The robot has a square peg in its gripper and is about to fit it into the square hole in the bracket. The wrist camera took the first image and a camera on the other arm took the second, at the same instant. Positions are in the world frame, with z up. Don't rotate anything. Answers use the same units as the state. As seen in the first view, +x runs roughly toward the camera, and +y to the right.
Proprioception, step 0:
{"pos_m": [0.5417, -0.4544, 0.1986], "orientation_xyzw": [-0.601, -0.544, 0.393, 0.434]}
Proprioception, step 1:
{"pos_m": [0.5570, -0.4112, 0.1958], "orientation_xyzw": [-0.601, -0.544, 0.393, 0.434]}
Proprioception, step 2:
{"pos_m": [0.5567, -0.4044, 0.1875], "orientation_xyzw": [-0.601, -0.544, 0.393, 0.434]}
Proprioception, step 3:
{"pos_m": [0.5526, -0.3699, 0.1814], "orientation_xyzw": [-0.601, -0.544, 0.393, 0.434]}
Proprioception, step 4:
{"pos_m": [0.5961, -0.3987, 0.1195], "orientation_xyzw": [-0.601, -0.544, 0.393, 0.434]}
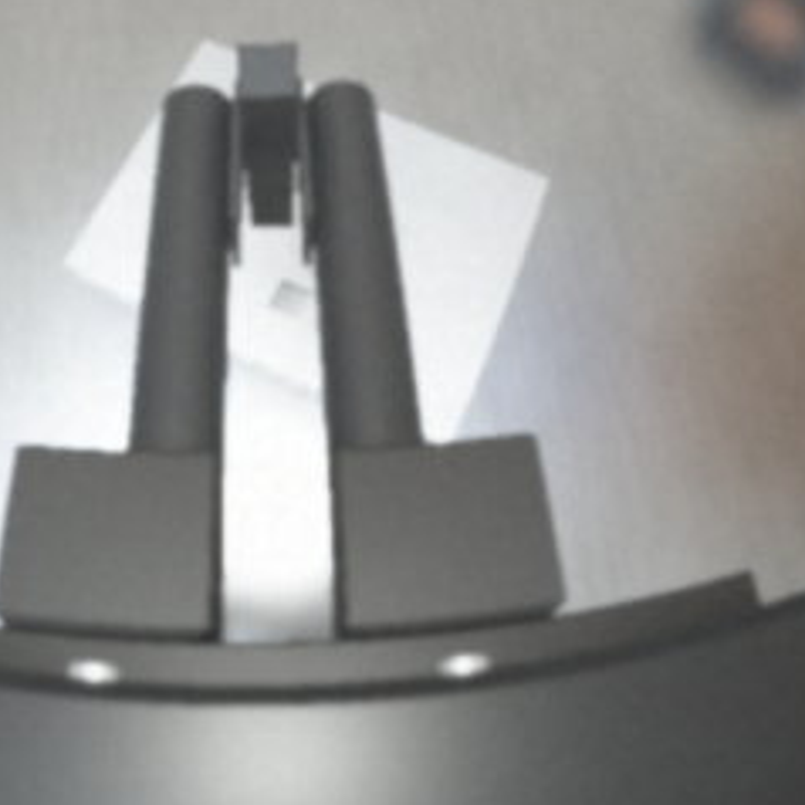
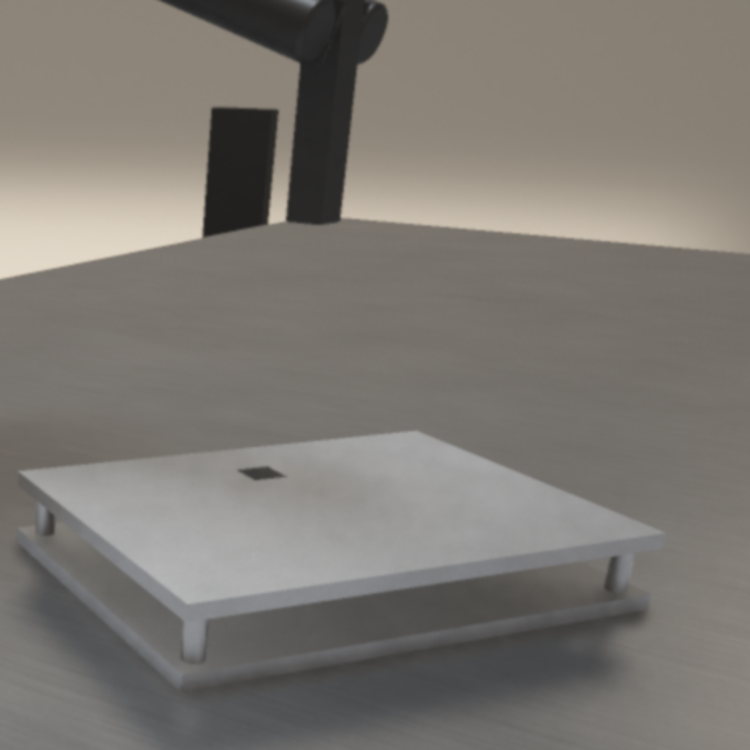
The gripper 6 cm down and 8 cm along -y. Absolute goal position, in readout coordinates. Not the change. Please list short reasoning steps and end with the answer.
Now at [0.5961, -0.3987, 0.1195]
Move by [0.0000, -0.0800, -0.0600]
x: 0.5961 + 0.0000 = 0.5961
y: -0.3987 - 0.0800 = -0.4787
z: 0.1195 - 0.0600 = 0.0595
Answer: [0.5961, -0.4787, 0.0595]

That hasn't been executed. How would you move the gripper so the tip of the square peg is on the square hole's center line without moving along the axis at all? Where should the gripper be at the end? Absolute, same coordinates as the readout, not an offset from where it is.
[0.6011, -0.3945, 0.1195]
